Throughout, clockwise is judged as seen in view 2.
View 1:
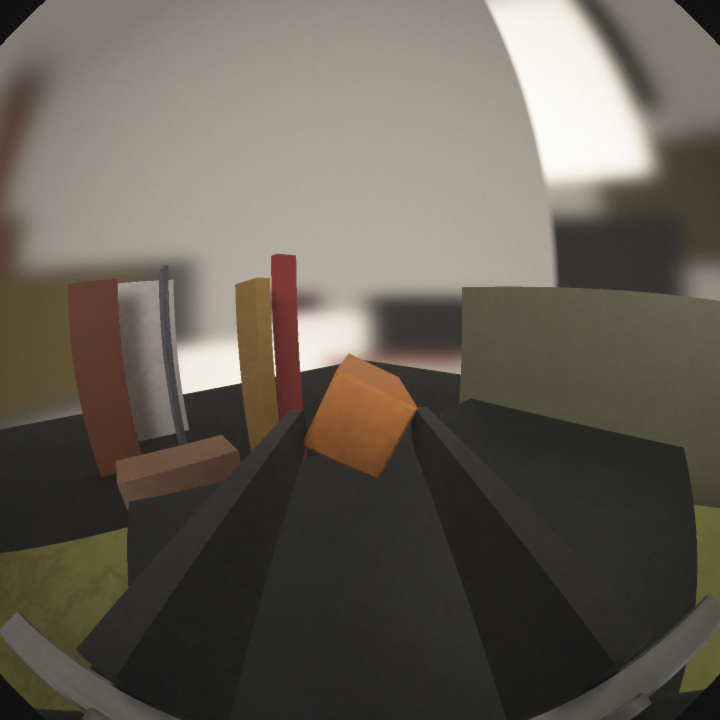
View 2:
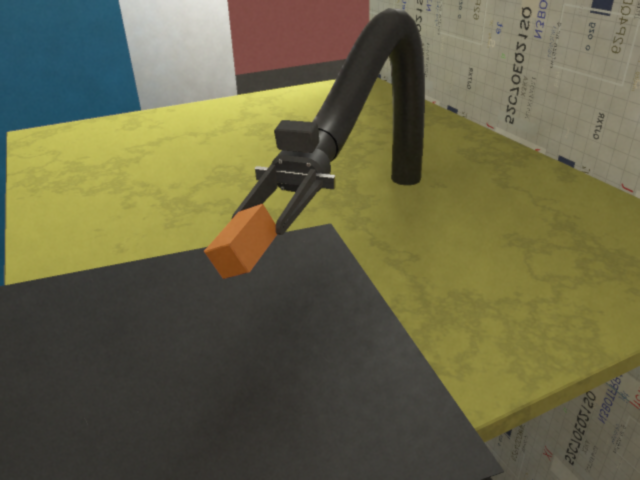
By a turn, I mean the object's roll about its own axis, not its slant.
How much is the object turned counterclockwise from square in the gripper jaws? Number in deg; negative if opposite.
+27
